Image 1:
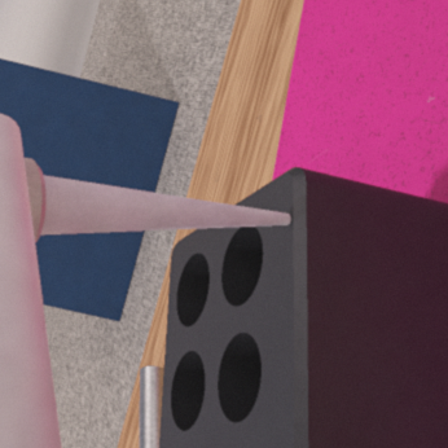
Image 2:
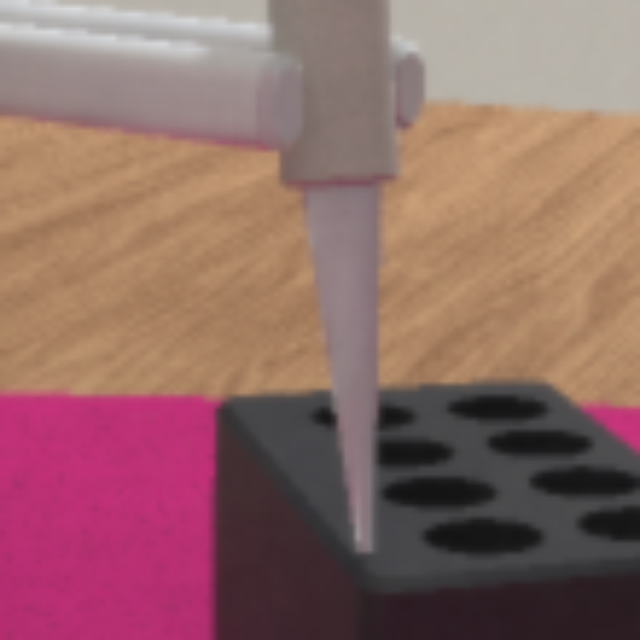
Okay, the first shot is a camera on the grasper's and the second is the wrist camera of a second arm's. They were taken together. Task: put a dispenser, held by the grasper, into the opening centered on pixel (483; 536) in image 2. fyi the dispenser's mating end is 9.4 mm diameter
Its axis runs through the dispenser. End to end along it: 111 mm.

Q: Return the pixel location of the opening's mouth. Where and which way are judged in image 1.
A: (241,264)

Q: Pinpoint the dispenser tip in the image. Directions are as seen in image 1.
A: (287,219)

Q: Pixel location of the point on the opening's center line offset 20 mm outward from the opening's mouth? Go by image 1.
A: (134,240)

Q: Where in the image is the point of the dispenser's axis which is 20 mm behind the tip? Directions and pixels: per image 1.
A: (174,212)

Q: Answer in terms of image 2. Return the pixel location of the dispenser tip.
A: (366,552)

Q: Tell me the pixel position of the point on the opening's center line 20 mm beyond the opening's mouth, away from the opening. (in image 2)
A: (488,377)

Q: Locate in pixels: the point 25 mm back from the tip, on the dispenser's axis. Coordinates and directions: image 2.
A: (351,342)

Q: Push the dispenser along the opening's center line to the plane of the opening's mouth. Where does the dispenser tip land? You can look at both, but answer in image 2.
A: (366,555)

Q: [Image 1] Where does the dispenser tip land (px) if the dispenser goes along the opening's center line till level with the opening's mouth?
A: (289,219)

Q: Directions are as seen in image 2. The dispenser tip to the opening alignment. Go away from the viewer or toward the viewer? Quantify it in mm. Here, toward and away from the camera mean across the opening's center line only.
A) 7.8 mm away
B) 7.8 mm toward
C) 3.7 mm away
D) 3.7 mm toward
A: A

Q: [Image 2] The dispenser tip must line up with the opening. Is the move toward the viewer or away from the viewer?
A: away

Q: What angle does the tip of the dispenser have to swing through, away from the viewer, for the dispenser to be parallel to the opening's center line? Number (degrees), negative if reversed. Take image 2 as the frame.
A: 10

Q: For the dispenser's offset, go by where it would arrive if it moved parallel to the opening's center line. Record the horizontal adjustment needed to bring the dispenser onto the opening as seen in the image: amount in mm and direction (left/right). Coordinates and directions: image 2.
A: 13.9 mm right

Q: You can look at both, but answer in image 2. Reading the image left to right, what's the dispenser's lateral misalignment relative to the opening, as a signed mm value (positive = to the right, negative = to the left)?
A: -13.9 mm

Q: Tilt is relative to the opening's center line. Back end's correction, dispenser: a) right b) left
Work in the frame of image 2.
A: a

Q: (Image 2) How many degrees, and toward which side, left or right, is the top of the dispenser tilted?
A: 5 degrees, left
